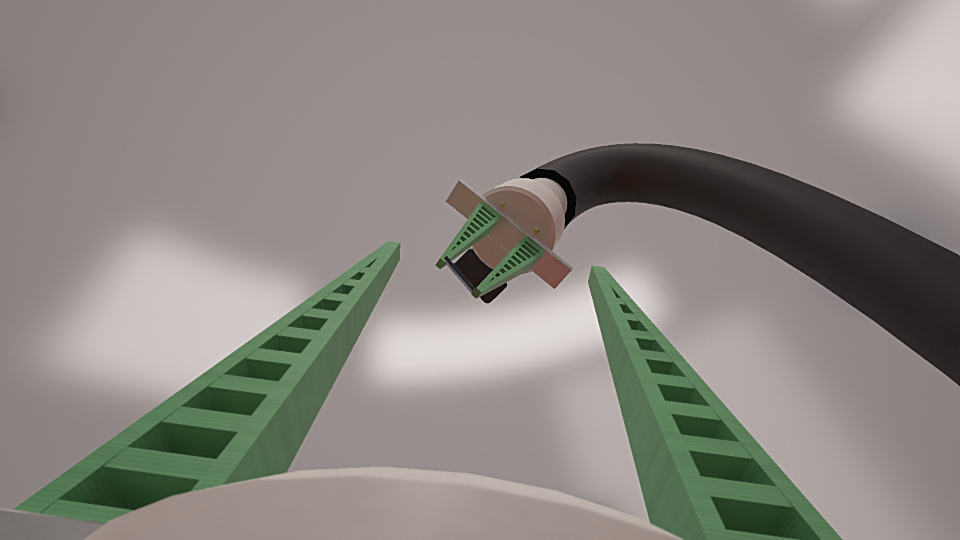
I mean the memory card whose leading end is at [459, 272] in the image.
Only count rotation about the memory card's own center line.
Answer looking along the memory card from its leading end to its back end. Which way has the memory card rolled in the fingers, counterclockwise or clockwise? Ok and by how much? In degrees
Clockwise, 10 degrees
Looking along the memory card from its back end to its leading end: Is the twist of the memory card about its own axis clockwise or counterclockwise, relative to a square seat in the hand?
Counterclockwise
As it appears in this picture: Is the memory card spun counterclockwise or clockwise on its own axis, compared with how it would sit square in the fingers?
Clockwise
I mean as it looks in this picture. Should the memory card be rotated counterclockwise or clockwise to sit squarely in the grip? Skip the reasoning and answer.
Counterclockwise
